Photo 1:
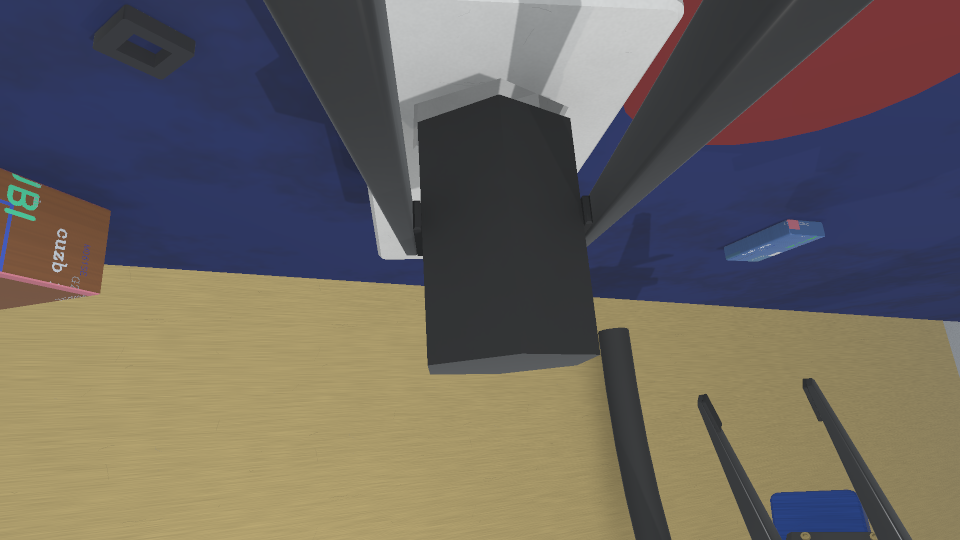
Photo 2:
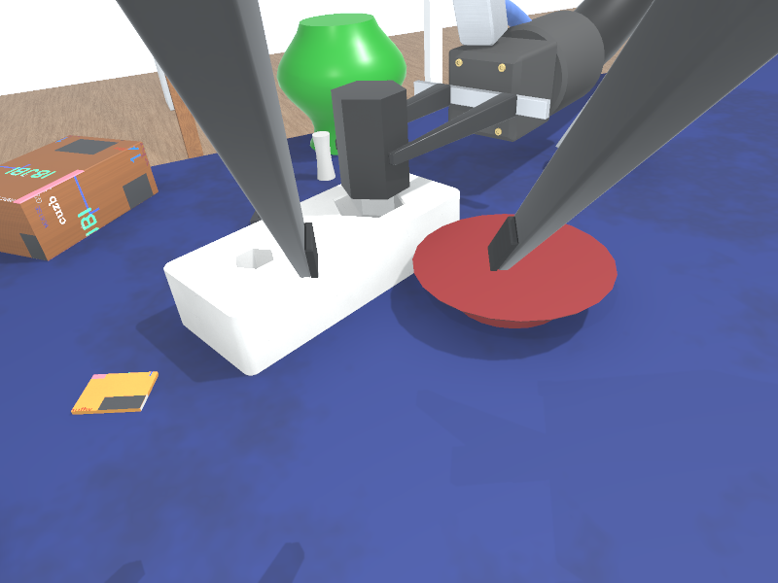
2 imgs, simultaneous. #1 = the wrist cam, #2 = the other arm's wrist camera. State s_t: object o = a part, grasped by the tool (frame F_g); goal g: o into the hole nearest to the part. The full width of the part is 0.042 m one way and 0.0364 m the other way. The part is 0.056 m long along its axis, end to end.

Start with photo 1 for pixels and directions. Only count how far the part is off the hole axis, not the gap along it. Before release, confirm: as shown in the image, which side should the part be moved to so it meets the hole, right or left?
Left
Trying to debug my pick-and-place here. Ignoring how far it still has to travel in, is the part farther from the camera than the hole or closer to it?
Closer
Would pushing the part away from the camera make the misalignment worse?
No
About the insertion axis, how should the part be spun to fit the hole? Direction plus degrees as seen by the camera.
CW 4°
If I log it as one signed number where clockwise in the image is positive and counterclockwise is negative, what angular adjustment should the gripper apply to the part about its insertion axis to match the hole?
4°
